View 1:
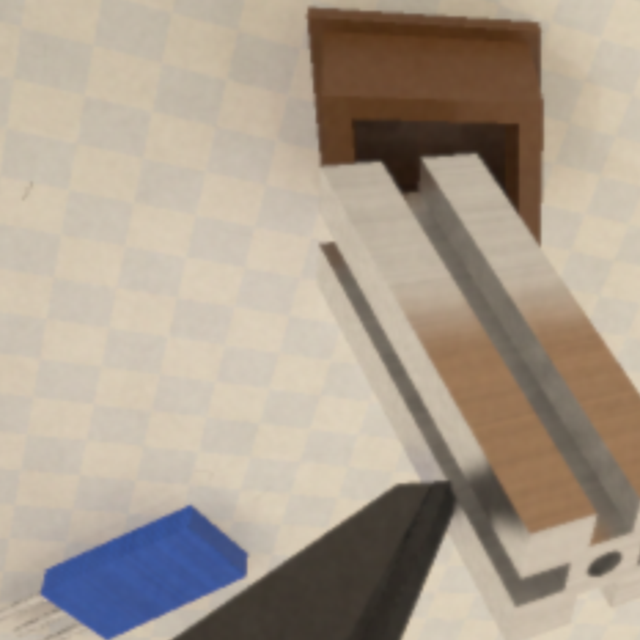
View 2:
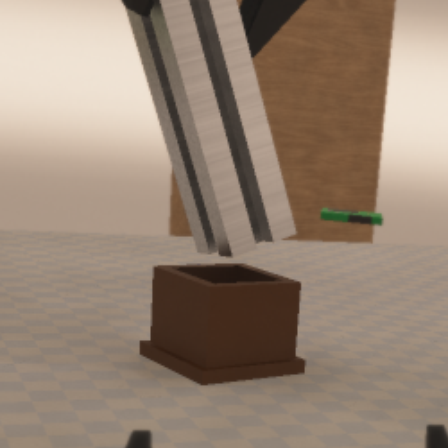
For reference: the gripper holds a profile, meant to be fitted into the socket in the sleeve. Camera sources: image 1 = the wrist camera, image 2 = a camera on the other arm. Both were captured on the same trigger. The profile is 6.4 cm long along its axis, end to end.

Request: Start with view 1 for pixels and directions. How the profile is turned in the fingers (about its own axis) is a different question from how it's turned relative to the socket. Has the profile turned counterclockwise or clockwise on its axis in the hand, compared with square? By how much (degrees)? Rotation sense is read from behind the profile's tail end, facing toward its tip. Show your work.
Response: Across its tip, its midline runs from (318, 228) to (469, 211)
Square in the fingers, that would run from (321, 244) to (468, 195)
So it's rolled about 17° clockwise
=> Clockwise, 17°
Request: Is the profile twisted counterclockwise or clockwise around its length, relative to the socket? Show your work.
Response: Across its tip, its midline runs from (318, 228) to (469, 211)
Matched to the socket, that would run from (318, 232) to (469, 207)
So it's rolled about 4° clockwise
=> Clockwise
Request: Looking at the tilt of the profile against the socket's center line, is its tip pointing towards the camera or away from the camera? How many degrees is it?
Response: Towards, 9°
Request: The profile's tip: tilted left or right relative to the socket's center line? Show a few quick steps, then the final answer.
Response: Tip at (397, 219)
50 mm back along its center line: (551, 475)
If it were straight, that would be at (412, 459)
The difference has a component of 138.4 px right
At about 9.5 px/mm, that's 138.4 / 9.5 = 14.6 mm
Its tail end leans asin(14.6 / 50) = 17° that way, so its tip points left
=> Left
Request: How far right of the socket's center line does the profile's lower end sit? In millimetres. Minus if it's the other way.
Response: -5.9
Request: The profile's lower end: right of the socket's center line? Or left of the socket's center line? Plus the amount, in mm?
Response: Left, 5.9 mm
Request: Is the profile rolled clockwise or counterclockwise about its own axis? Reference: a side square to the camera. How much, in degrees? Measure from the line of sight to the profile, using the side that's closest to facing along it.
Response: Clockwise, 26°
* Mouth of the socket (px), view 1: (439, 188)
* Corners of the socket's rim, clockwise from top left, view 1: (351, 118), (519, 123), (517, 249), (361, 252)
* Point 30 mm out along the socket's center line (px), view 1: (453, 306)
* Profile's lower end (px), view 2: (246, 243)
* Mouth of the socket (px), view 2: (227, 274)
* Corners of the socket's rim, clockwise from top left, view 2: (170, 267), (238, 265), (283, 280), (214, 283)
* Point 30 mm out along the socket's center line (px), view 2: (233, 159)
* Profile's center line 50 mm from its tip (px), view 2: (193, 51)
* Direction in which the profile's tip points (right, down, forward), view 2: [0.21, 0.91, 0.37]
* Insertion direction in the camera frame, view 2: [-0.10, 0.95, 0.28]
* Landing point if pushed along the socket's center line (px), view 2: (244, 273)
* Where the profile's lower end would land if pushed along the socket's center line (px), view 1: (395, 190)
